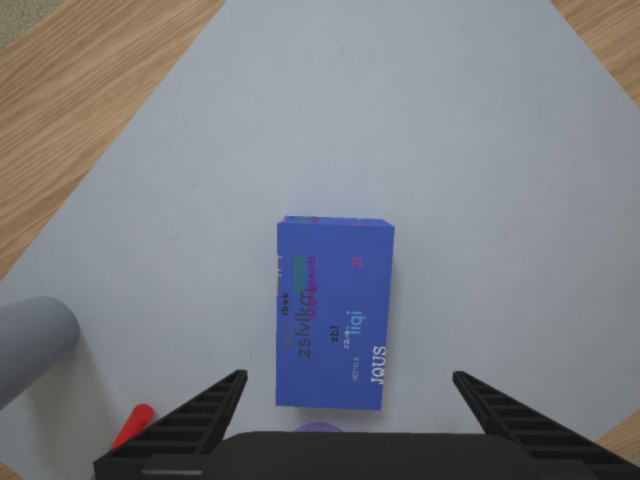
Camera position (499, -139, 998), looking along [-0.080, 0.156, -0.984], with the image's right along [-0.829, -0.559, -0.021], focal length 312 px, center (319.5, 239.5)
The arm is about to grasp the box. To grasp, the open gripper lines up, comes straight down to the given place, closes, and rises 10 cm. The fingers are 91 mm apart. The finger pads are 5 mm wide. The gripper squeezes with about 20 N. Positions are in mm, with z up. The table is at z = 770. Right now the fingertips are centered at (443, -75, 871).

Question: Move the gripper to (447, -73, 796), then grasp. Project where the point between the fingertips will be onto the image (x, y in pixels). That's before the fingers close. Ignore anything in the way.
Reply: (334, 308)

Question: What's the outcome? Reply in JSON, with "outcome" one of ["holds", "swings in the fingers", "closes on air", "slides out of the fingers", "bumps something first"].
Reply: {"outcome": "holds"}
